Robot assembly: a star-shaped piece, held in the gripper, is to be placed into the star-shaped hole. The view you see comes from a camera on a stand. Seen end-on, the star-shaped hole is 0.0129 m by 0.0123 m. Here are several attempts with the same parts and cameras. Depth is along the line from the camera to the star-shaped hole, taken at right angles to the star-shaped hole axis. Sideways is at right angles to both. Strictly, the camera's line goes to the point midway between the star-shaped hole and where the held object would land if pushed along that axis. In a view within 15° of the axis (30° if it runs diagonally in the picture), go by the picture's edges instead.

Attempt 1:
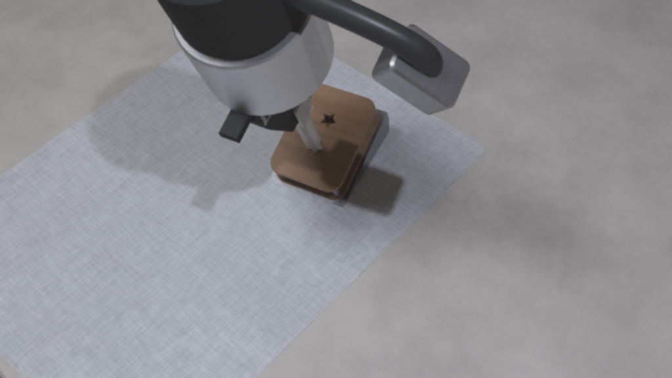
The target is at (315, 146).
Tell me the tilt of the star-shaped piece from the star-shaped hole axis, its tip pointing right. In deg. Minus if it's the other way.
0
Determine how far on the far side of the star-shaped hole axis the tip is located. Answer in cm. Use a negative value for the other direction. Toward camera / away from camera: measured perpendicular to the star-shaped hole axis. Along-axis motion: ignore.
0.00
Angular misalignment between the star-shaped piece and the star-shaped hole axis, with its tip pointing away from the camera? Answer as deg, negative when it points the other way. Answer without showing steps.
0
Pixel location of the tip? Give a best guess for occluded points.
(315, 146)

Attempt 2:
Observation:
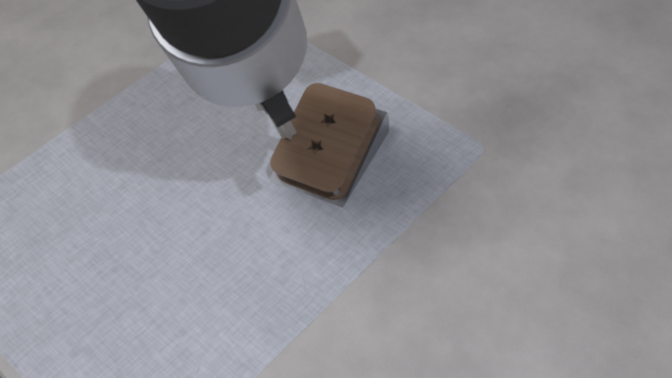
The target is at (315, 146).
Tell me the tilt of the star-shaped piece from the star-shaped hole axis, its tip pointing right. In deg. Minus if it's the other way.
-1
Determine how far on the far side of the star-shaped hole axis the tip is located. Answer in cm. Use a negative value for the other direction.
2.00
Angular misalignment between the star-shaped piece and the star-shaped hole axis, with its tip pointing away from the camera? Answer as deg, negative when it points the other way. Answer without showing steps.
-1
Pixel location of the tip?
(288, 133)
